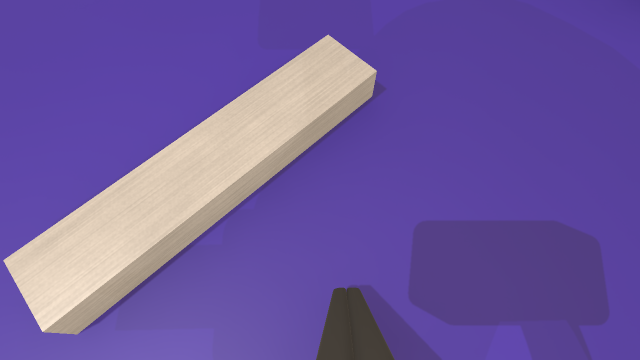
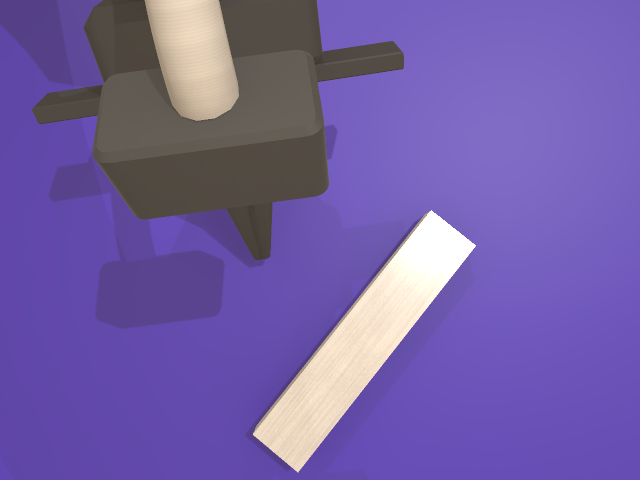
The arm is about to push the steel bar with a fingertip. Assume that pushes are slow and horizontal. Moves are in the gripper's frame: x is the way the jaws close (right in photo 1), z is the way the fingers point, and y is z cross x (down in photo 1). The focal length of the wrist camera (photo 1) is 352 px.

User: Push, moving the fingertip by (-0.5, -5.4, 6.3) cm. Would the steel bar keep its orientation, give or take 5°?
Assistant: No.

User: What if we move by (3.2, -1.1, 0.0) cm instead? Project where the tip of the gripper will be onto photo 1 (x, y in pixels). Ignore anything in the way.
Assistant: (468, 261)

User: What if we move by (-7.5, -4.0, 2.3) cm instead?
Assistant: (82, 136)
